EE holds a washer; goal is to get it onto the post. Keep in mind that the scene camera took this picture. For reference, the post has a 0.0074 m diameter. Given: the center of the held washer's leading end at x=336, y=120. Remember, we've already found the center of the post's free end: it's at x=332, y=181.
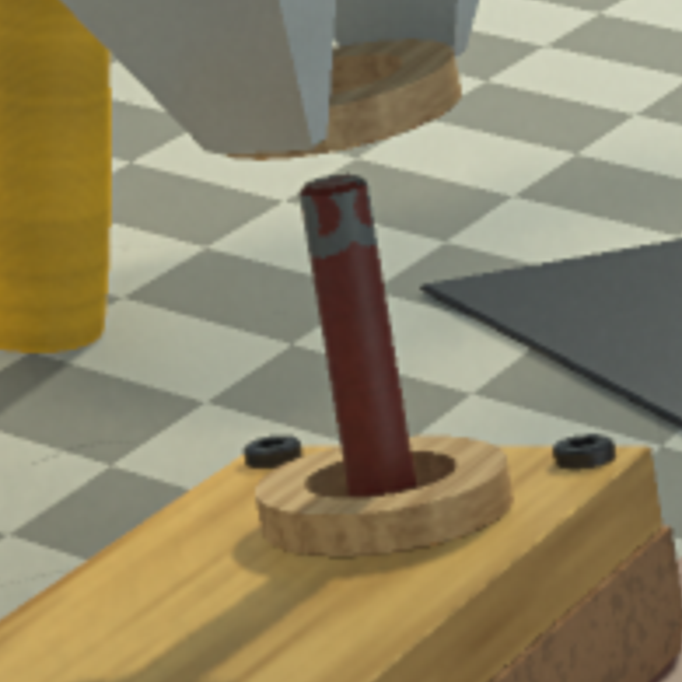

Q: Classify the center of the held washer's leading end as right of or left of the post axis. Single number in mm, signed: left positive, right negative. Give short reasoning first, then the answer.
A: Leading end at x=336, y=120, post at x=332, y=181
Gap along the axis ≈ 6.1 mm
Pushed straight on, it lands at x=345, y=175
Its miss has a component of 14.1 px right
Scale that way ≈ 9.41 px/mm
Offset = 14.1 / 9.41 = 1.5 mm
=> -1.5

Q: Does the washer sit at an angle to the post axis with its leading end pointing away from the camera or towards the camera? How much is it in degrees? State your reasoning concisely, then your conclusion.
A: If it were straight, the washer would be seen about 79° from end-on
It's seen about 76° from end-on
Its rear end leans 79 - 76 = 3° towards the camera, so its leading end points away from the camera
=> Away, 3°

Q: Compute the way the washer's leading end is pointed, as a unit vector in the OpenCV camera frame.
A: [0.24, 0.95, 0.19]

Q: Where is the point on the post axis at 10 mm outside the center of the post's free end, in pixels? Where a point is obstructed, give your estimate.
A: x=317, y=90
